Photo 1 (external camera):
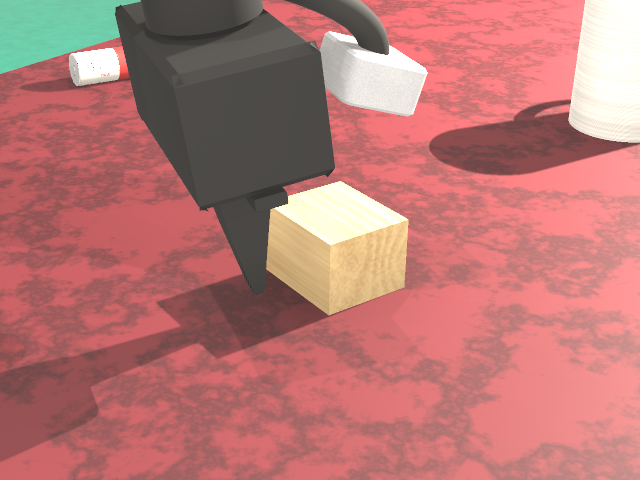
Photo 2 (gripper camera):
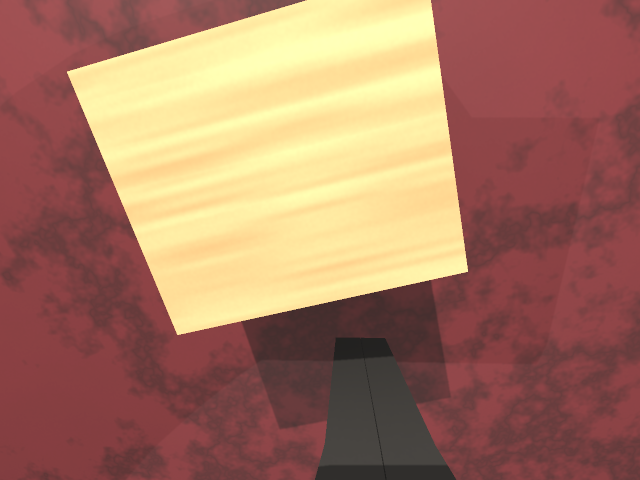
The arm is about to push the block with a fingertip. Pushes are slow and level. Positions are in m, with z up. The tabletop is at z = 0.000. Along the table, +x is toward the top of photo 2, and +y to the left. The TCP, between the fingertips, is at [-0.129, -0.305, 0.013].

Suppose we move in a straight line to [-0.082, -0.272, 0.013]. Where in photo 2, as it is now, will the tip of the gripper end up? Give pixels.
[230, 171]

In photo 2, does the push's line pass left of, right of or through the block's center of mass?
Left of it

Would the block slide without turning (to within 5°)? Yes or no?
No
